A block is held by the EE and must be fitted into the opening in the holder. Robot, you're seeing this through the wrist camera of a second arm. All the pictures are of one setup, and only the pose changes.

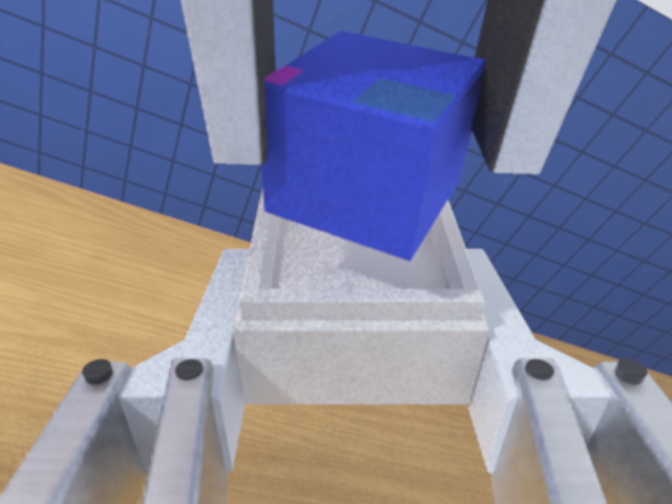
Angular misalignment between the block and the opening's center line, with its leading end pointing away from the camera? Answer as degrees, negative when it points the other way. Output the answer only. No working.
4
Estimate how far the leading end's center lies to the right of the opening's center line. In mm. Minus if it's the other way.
1.5
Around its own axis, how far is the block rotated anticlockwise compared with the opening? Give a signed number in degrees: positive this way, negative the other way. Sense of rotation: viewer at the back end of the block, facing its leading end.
-27
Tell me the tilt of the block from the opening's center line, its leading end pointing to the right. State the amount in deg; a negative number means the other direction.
-2
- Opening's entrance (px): (356, 232)
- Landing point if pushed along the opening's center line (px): (363, 260)
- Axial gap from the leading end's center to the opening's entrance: 13.2 mm

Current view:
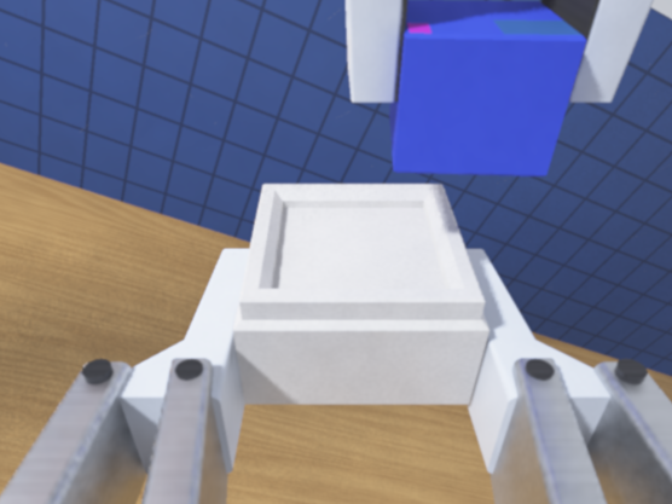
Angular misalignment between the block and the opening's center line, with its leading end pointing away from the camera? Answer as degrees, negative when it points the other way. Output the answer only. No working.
0
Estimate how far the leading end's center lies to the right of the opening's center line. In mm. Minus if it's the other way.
18.0
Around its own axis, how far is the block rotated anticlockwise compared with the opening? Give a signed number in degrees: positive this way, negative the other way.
-4
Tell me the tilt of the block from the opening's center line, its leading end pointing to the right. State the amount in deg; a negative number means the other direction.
0
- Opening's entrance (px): (356, 232)
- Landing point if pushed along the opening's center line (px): (445, 222)
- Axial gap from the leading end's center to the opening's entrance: 17.1 mm

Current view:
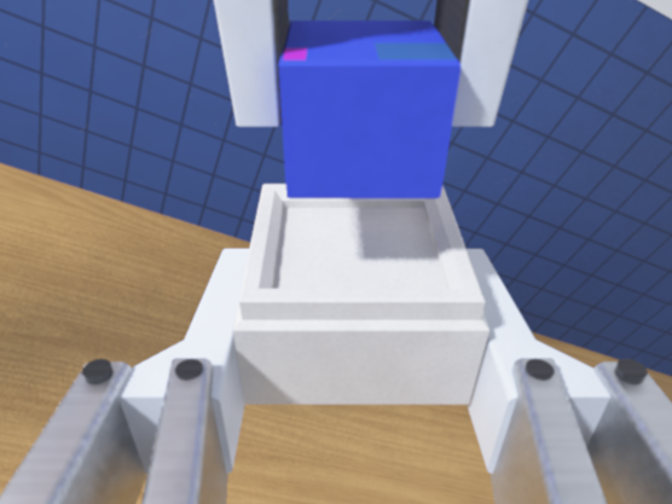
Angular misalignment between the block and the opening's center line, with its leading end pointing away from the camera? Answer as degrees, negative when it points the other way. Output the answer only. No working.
0
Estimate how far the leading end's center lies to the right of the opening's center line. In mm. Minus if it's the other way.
0.0
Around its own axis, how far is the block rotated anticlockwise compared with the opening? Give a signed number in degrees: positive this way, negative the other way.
0
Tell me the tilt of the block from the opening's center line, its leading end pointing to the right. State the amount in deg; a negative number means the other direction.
0
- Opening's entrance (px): (356, 232)
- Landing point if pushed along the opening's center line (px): (356, 232)
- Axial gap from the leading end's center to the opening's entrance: 14.7 mm

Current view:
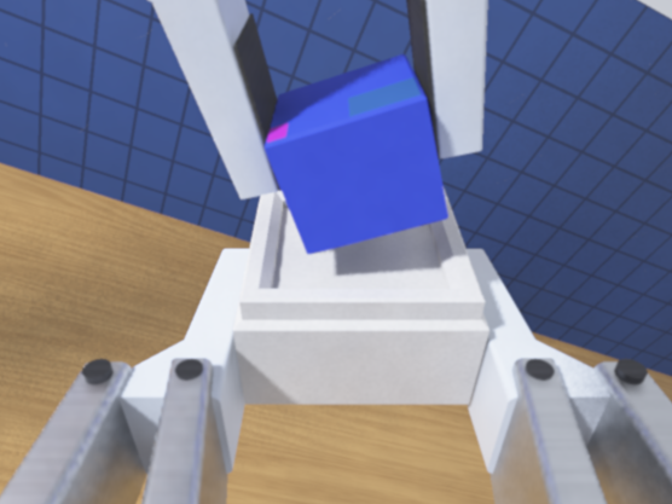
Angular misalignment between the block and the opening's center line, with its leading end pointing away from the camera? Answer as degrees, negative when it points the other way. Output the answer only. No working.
0
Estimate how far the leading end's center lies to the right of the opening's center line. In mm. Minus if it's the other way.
2.8
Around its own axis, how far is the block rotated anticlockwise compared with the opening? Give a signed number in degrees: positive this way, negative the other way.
0
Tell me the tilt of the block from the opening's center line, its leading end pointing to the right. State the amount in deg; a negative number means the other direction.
17
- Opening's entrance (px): (356, 232)
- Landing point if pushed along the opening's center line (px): (370, 233)
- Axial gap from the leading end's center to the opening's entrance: 6.7 mm

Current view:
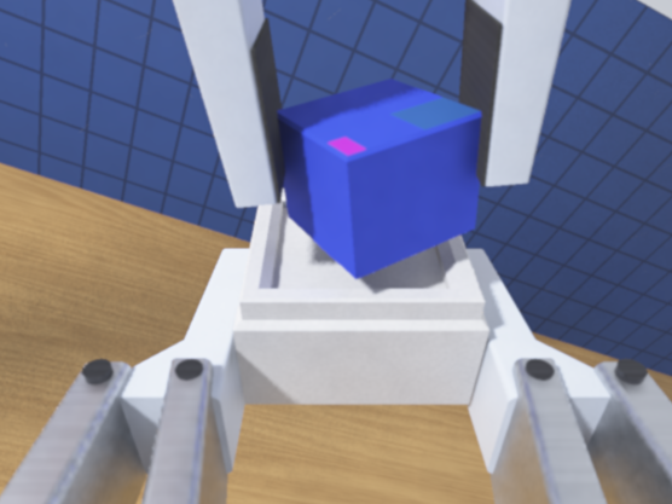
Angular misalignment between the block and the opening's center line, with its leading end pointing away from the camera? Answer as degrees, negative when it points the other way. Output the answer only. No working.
0
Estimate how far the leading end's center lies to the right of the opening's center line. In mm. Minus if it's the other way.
3.9
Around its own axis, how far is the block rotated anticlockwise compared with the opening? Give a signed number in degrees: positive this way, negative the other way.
30
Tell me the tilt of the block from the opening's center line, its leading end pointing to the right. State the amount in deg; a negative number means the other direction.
5
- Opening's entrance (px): (356, 232)
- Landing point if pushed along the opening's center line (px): (375, 245)
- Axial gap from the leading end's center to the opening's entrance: 4.6 mm
